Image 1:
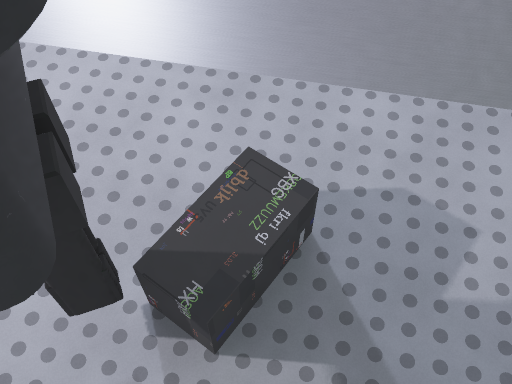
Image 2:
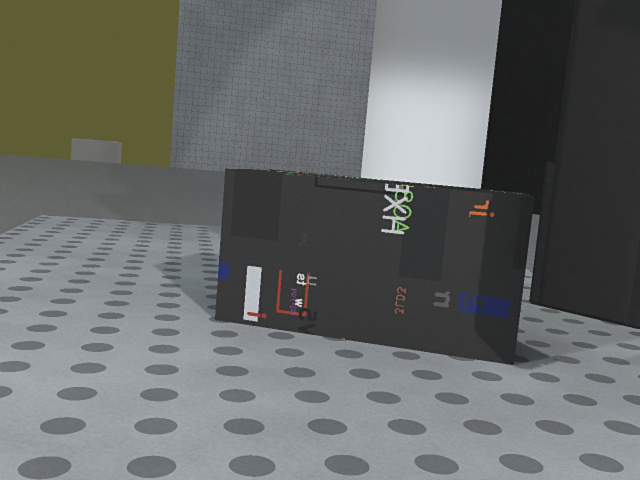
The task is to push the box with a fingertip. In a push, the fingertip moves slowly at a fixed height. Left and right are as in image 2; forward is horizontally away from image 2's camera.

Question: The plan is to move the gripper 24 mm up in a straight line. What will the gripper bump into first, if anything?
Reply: Nothing
